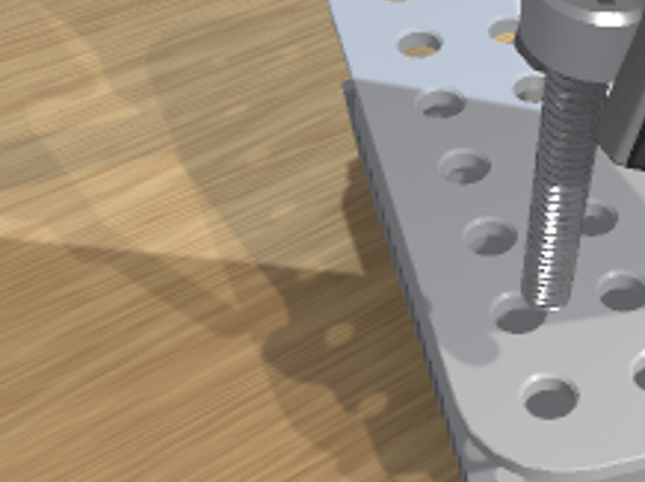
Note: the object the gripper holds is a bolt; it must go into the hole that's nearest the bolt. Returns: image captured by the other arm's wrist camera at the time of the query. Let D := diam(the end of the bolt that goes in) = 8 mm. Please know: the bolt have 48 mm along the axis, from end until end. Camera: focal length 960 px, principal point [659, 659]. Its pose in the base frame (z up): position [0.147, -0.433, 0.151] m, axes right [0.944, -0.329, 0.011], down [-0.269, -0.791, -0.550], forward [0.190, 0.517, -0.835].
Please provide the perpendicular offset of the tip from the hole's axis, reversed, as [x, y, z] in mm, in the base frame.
[-0.5, 0.0, 0.0]
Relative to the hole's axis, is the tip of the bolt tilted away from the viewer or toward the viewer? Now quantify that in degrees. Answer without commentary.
Away, 1°
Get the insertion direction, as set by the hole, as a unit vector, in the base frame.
[0.00, 0.14, -0.99]
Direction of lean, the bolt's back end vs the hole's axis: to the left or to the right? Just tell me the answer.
Right
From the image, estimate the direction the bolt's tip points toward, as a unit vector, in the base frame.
[-0.15, 0.20, -0.97]
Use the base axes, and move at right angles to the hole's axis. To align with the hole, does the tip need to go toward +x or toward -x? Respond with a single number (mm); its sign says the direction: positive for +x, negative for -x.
-1
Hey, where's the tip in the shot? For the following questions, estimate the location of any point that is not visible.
[545, 293]
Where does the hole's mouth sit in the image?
[548, 395]
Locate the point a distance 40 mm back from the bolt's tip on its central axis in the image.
[583, 41]
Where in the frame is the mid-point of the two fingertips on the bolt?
[584, 108]
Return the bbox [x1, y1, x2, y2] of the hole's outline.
[522, 375, 575, 416]
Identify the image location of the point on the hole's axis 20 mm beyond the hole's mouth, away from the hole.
[543, 310]
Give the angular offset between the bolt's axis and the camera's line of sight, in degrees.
46°
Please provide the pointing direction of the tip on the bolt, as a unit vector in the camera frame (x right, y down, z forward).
[-0.22, 0.41, 0.88]
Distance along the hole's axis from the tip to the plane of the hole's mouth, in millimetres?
23 mm
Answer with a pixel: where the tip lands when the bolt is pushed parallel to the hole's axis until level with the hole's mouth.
[551, 394]
